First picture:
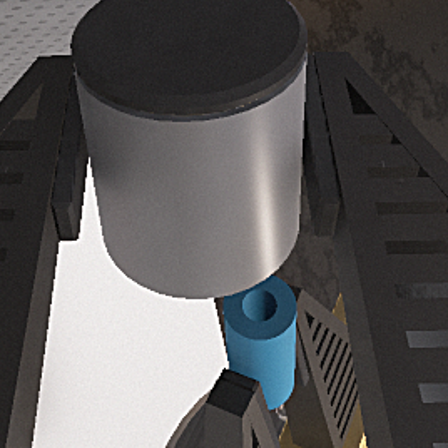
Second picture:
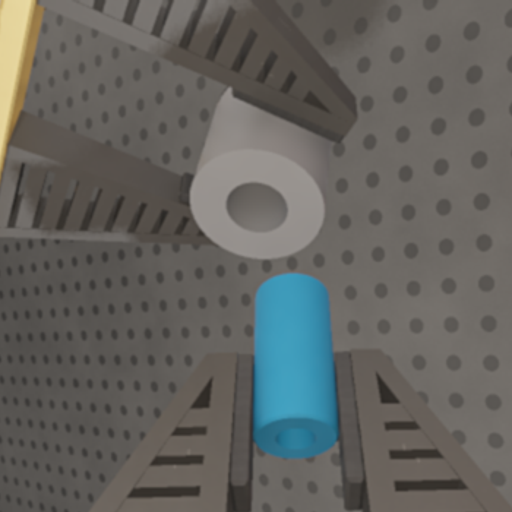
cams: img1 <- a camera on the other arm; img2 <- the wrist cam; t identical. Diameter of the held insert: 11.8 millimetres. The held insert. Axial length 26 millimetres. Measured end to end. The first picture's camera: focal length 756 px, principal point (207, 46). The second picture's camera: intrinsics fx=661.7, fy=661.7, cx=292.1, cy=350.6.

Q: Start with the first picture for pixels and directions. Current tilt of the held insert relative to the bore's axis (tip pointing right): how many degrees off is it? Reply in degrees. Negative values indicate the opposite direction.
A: -1
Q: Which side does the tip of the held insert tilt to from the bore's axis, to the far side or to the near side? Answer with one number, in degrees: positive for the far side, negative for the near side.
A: -7
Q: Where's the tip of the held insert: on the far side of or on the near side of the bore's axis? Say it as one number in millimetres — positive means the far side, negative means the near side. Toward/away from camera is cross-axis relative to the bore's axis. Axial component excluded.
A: +7
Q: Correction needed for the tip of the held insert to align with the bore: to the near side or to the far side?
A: Near side
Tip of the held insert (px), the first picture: (259, 305)
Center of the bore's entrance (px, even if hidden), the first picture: (200, 216)
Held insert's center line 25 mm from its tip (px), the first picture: (261, 377)
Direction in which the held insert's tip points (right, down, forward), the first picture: [-0.06, -0.75, -0.66]
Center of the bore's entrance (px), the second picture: (256, 208)
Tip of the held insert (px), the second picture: (292, 299)
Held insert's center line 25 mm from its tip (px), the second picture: (295, 435)
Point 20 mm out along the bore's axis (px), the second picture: (241, 281)
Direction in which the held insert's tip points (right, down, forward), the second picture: [-0.02, -0.79, 0.61]
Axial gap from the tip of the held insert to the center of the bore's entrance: 28 mm
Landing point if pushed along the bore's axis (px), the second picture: (306, 192)
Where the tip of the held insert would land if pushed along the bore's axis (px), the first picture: (259, 179)
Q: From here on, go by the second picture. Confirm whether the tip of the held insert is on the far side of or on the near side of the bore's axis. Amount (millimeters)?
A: Near side, 6 mm
